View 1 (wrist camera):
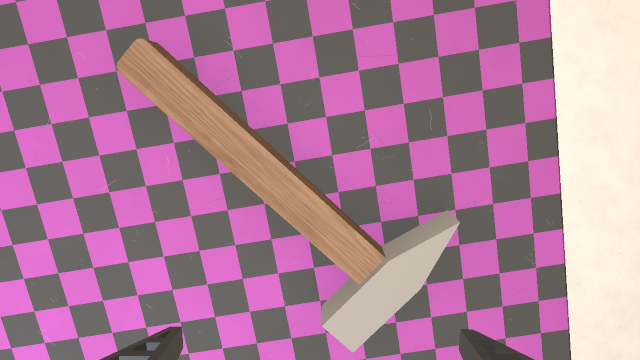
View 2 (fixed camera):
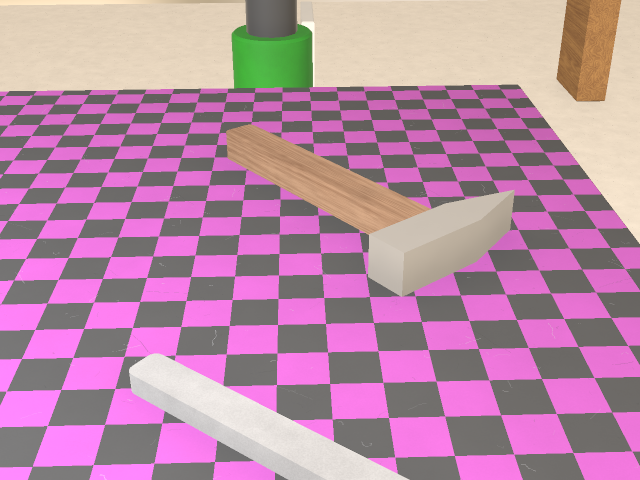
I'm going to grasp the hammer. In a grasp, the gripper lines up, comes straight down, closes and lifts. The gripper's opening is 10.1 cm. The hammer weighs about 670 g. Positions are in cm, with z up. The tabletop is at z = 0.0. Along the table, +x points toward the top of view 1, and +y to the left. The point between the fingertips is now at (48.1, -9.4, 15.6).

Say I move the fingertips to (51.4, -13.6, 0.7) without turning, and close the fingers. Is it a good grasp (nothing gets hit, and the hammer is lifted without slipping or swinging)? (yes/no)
no

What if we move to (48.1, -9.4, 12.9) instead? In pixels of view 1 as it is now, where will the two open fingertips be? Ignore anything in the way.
(201, 302) and (440, 304)

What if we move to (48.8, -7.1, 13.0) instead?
(146, 288) and (387, 290)

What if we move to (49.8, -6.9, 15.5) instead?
(111, 291) and (391, 293)
